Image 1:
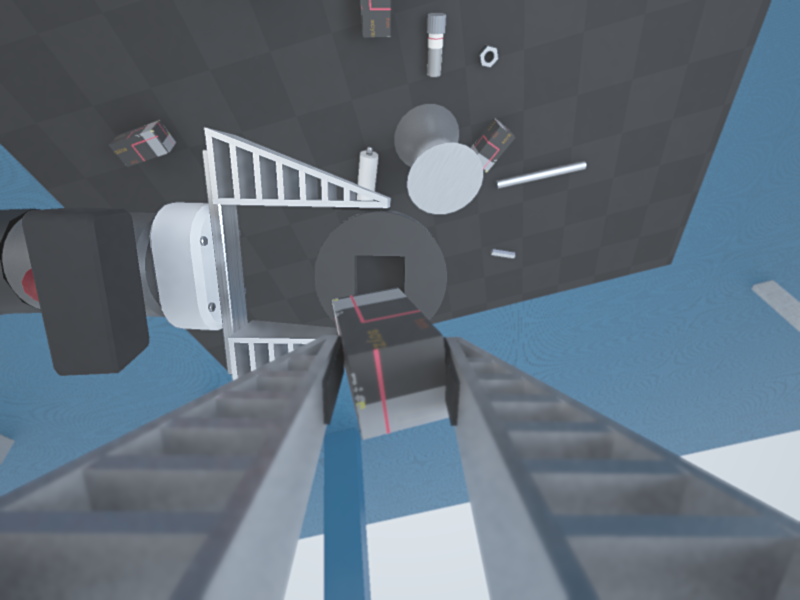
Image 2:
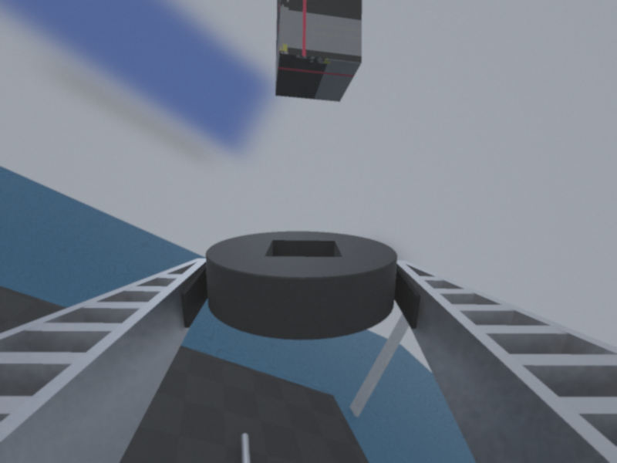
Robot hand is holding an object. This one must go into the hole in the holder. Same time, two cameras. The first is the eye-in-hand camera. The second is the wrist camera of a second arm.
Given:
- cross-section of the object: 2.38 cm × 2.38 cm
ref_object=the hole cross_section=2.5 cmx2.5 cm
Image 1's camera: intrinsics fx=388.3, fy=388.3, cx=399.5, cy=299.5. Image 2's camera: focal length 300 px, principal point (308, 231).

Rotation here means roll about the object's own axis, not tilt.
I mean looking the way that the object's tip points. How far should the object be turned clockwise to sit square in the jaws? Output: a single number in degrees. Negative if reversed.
+8.2

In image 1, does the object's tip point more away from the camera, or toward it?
Away

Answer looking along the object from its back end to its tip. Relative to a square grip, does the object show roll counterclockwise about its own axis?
Yes

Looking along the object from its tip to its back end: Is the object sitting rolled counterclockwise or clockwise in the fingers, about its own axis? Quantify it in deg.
Clockwise, 8.2°

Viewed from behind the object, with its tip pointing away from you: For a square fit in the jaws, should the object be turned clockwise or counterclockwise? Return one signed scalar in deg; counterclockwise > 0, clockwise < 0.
-8.2
